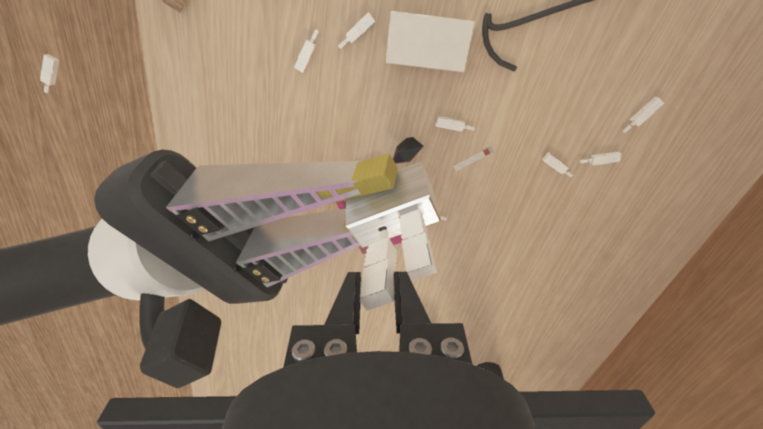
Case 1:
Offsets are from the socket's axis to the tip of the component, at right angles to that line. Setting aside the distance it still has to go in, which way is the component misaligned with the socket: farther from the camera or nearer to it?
Nearer
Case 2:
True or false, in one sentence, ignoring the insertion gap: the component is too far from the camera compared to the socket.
False, it is not too far from the camera.
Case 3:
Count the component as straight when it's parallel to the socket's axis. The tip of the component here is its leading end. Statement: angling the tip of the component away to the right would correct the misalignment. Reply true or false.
false
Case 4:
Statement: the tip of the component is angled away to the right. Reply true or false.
true
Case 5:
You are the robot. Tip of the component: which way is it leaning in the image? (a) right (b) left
a
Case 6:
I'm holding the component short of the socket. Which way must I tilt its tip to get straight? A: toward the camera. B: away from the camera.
A
